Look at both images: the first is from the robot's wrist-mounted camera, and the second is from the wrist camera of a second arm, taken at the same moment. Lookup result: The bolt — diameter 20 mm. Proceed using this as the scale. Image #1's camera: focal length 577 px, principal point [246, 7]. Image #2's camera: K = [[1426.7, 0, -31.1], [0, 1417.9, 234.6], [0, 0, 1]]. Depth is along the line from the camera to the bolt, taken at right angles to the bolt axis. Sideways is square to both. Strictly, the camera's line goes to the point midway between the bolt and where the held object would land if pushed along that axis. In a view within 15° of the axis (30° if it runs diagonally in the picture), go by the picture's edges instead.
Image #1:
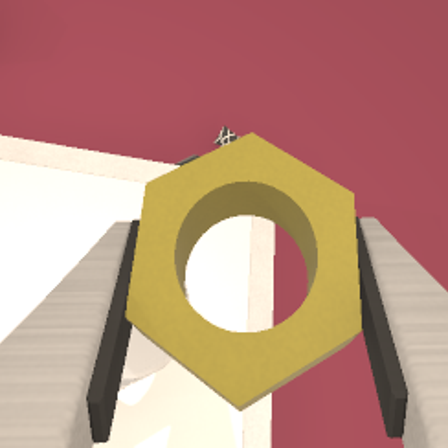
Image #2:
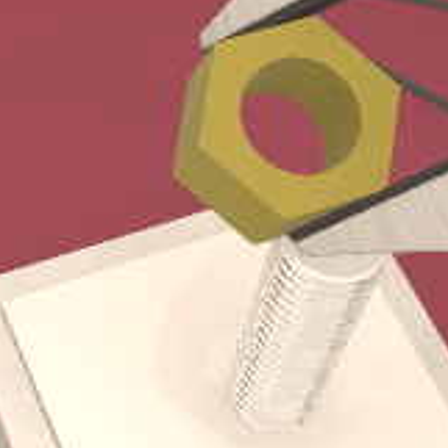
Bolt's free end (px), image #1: [133, 308]
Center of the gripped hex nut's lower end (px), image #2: [267, 147]
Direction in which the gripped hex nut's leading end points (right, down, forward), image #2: [-0.12, 0.25, 0.96]
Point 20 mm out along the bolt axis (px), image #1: [156, 281]
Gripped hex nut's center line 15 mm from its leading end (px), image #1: [246, 254]
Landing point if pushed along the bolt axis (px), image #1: [237, 284]
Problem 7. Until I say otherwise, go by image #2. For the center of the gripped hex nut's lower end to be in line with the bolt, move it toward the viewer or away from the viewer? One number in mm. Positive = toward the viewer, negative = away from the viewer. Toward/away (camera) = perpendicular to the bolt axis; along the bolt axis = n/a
9.1
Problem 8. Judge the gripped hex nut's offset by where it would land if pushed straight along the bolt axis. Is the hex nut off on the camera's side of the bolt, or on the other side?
the other side
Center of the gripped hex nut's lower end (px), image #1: [246, 277]
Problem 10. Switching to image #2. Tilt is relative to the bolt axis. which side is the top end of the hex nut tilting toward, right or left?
right
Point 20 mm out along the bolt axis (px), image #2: [362, 168]
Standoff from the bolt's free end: 5.2 mm
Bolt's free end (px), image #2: [335, 232]
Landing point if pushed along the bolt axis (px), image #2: [262, 163]
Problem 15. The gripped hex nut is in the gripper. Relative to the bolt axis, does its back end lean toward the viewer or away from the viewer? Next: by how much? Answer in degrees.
Toward, 12.5°
